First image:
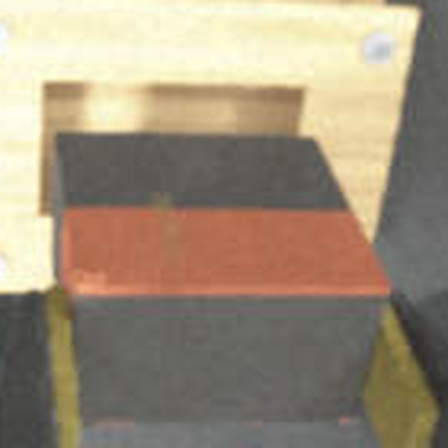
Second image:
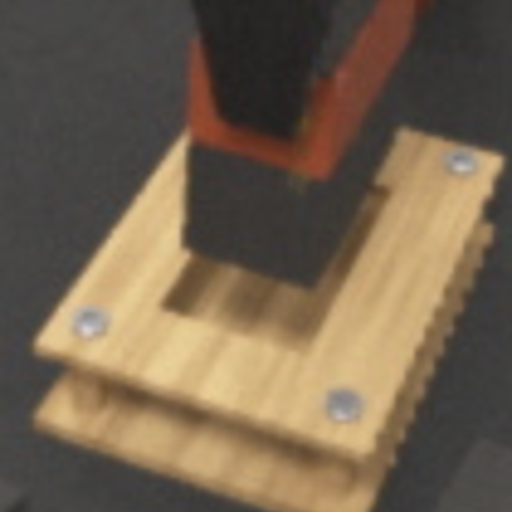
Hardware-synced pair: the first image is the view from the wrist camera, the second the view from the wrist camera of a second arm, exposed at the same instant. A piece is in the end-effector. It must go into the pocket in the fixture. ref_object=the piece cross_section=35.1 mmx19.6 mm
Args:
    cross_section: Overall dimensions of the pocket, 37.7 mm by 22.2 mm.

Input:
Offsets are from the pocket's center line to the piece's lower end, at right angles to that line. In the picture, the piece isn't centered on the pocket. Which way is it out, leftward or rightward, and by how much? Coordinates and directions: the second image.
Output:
Rightward, 1.2 mm
